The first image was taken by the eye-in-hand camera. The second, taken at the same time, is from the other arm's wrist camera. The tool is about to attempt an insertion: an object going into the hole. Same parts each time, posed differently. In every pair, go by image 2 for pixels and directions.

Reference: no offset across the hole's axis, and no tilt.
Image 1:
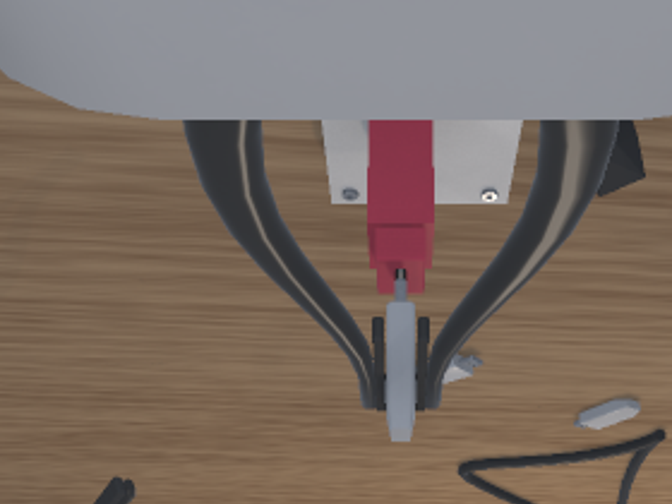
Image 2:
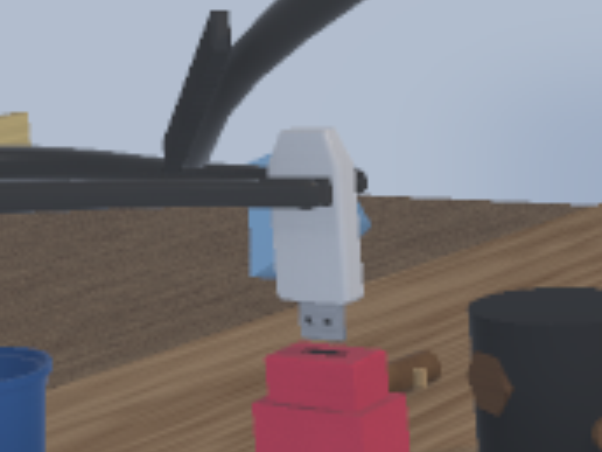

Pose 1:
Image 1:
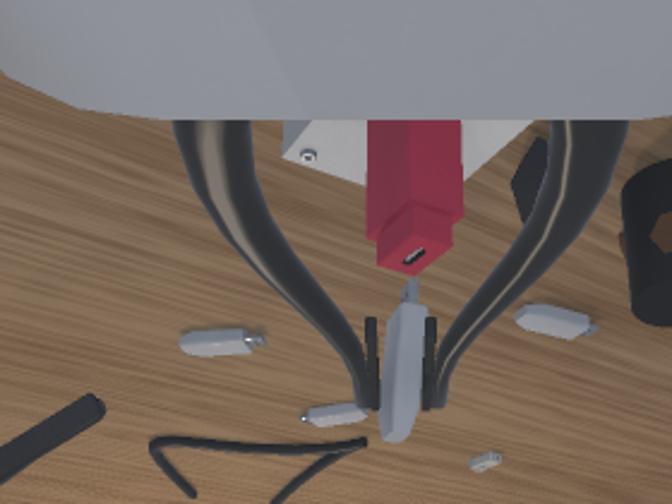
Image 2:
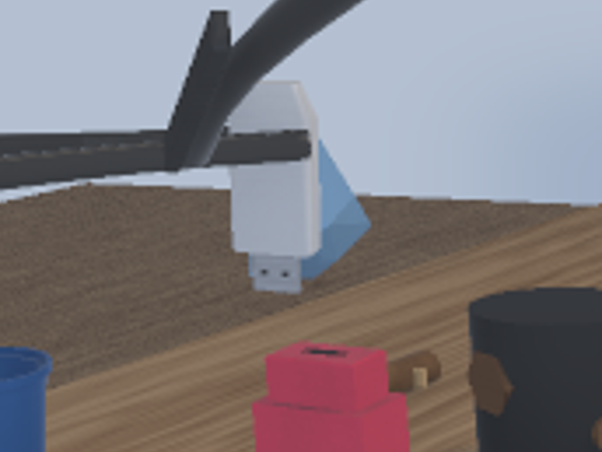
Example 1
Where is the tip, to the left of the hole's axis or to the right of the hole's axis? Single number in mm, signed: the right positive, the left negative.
-7.0
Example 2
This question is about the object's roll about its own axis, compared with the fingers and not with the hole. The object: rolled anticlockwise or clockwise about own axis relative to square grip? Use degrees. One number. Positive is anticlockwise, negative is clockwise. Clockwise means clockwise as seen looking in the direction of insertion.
-16.2
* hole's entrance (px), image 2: (324, 352)

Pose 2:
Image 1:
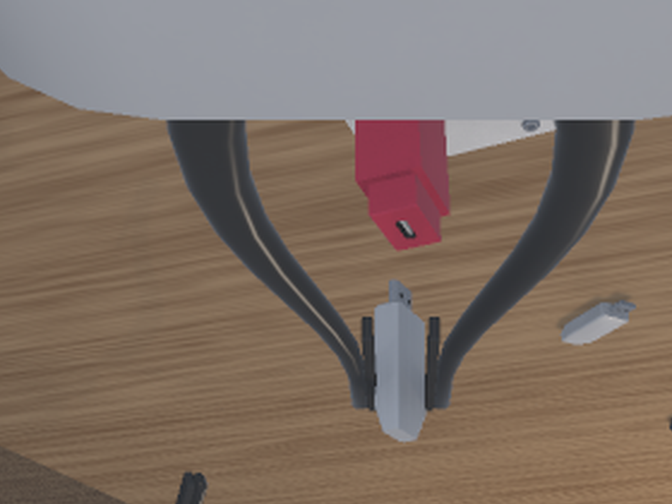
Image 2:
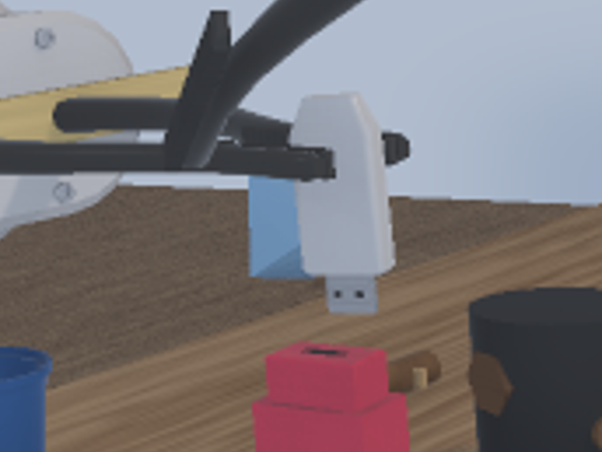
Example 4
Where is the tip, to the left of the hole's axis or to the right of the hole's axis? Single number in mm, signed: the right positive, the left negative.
5.1
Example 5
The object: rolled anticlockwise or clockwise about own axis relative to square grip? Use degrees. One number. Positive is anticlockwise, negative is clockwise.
28.4
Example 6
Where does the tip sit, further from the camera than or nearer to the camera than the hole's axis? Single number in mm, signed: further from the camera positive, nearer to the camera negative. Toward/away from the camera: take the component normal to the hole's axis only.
-8.9
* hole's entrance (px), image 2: (324, 352)

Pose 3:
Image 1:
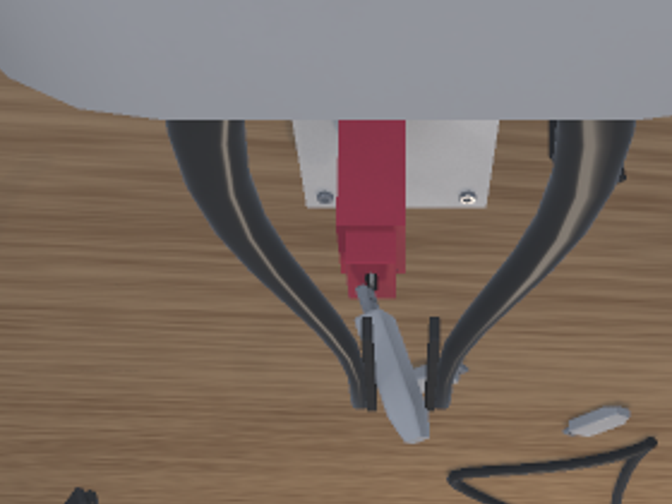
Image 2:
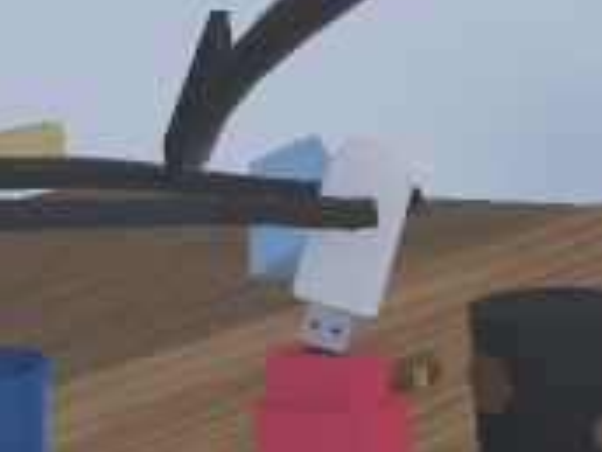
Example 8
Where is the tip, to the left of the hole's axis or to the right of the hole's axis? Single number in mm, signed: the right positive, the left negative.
-0.4
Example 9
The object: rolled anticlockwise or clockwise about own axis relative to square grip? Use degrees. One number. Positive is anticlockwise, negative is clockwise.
15.8
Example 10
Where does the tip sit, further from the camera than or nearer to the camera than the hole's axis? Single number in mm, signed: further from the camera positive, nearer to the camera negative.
-1.7
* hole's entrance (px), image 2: (324, 352)
